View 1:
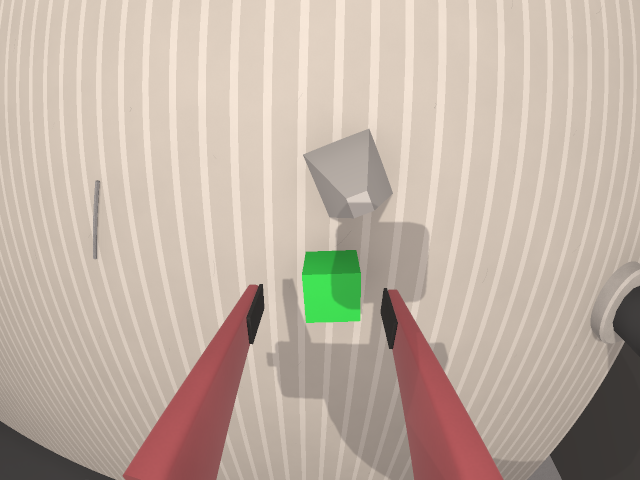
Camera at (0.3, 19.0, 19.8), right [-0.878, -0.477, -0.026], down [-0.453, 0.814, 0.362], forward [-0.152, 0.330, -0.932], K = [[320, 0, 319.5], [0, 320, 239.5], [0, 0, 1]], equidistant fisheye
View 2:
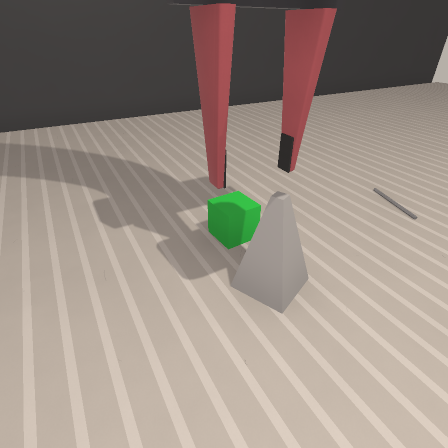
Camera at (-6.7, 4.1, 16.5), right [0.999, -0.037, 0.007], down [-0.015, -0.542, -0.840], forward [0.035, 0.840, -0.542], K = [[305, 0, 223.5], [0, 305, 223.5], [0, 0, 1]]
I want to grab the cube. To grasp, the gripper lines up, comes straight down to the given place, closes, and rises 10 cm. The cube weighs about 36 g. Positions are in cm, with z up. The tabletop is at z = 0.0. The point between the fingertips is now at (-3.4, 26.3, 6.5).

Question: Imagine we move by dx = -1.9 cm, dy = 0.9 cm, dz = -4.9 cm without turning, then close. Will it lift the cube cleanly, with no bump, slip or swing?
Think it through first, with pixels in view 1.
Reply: Open fingertips: (298, 279) and (387, 281)
Their height above the table: 1.6 cm
Way in: clear.
The fingers overlap it by 1.8 cm from their tips.
Width at the pads: 3.4 cm
Once gripped, the pads press on it head-on.
Weight: about 36 g
Center of mass: (332, 285), 0.3 cm horizontally from the middle of where it's gripped
The pads can hold that.
Answer: Yes.

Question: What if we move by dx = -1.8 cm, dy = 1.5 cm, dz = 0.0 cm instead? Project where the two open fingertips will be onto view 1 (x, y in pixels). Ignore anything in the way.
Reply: (284, 332) and (394, 334)

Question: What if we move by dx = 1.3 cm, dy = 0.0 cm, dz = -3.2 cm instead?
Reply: (253, 256) and (354, 260)

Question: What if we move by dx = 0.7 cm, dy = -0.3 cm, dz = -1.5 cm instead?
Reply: (259, 271) and (369, 275)

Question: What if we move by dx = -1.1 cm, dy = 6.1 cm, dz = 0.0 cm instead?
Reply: (241, 376) and (338, 383)

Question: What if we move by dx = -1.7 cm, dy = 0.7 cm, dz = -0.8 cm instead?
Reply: (290, 313) and (398, 315)

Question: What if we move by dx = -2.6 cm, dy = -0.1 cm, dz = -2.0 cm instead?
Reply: (313, 296) and (414, 298)
